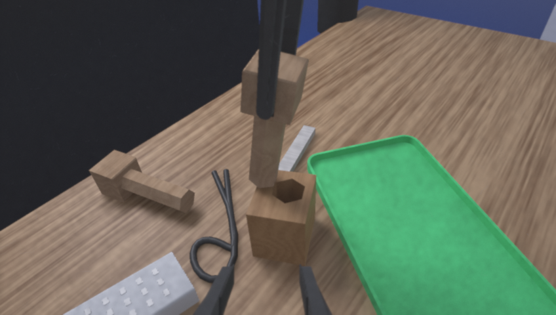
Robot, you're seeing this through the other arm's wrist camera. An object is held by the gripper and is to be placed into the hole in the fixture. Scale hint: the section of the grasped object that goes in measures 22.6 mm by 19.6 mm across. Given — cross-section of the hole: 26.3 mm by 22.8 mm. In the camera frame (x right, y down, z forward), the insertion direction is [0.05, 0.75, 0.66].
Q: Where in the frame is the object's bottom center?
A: x=263, y=177

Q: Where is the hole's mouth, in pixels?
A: x=288, y=190

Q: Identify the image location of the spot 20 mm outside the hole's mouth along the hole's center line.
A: x=287, y=171

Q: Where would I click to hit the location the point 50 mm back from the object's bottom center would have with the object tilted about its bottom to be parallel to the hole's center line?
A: x=257, y=124

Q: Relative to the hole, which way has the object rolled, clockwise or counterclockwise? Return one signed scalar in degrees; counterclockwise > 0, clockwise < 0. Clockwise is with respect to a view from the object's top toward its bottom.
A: -2

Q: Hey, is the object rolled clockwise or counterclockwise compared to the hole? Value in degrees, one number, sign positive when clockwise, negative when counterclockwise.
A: 2

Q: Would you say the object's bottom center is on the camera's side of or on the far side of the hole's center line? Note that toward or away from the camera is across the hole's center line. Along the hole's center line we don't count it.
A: Far side

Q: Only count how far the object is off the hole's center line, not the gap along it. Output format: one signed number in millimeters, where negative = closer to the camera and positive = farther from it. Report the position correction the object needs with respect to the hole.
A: -11

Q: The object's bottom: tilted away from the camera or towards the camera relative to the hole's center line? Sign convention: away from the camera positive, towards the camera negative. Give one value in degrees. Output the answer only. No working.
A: 3

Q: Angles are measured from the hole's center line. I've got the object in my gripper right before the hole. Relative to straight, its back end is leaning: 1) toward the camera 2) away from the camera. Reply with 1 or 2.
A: 1

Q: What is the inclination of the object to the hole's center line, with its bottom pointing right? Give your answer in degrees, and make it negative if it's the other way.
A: -9

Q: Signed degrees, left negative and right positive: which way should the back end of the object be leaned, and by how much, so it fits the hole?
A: -9°
